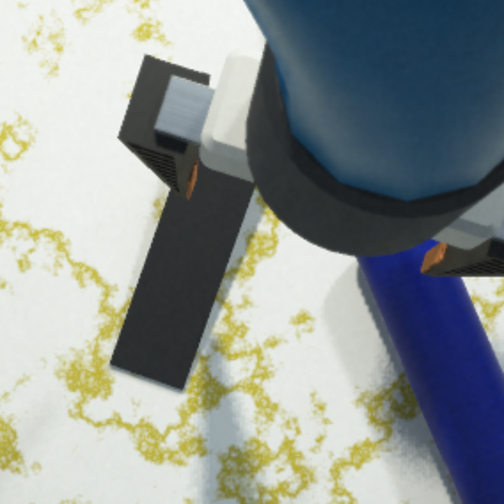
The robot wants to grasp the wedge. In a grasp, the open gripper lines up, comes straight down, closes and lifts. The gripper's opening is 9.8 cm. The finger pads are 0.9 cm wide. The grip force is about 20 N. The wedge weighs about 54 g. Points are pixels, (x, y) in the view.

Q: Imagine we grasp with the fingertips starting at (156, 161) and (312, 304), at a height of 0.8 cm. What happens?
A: It's held firmly, and lifts cleanly.
